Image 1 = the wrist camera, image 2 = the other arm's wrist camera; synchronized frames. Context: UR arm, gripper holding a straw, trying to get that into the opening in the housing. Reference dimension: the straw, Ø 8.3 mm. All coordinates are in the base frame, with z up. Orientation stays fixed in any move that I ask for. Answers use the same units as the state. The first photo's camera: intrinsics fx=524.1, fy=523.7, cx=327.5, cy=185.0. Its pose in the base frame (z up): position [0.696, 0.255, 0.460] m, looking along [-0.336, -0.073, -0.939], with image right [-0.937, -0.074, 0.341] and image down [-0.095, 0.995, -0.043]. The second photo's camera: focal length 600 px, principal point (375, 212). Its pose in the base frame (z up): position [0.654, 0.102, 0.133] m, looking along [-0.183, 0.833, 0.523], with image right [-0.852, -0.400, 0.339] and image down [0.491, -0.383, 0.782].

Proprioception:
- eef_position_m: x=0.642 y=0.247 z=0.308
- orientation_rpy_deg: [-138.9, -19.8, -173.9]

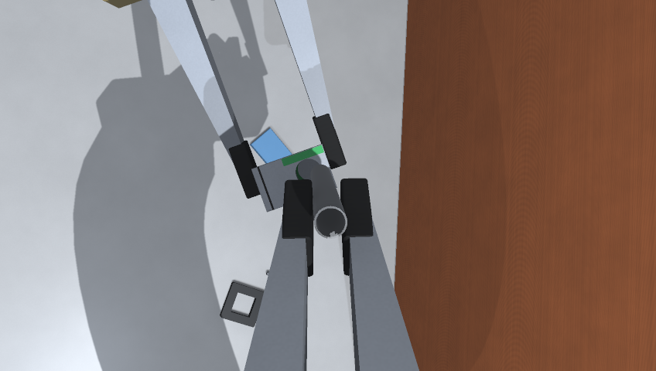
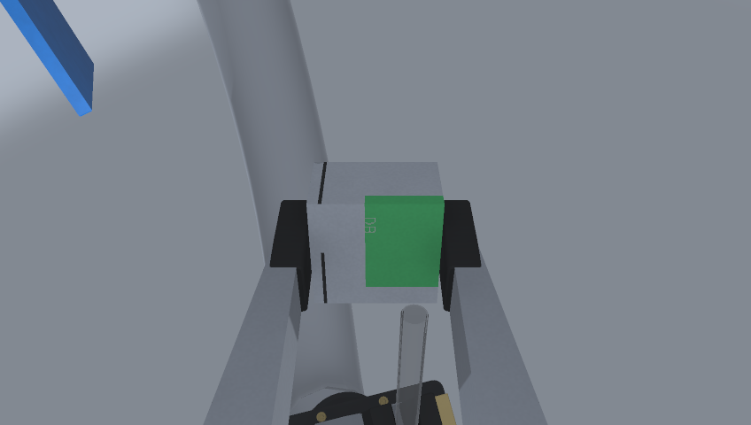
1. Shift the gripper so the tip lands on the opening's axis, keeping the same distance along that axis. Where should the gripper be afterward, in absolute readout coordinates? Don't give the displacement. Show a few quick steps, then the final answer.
Now at x=0.642 y=0.247 z=0.308
Move by x=0.005 y=0.000 z=-0.002
x: 0.642 + 0.005 = 0.647
y: 0.247 + 0.000 = 0.247
z: 0.308 - 0.002 = 0.306
=> x=0.647 y=0.247 z=0.306
